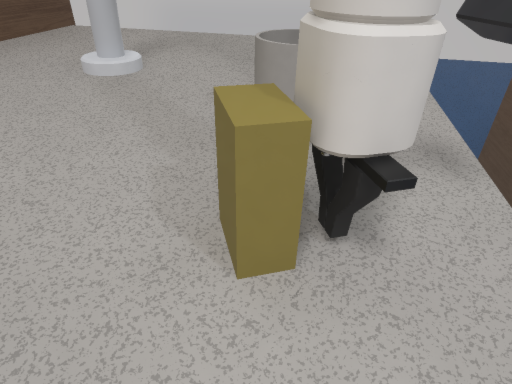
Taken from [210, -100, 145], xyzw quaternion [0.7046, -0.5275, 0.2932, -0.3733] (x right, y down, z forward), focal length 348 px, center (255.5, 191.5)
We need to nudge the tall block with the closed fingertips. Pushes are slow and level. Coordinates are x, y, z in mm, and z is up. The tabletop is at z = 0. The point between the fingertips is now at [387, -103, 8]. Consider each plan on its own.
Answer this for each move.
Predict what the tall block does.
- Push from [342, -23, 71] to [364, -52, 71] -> It starts to tip over.
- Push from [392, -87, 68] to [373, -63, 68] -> It starts to tip over.
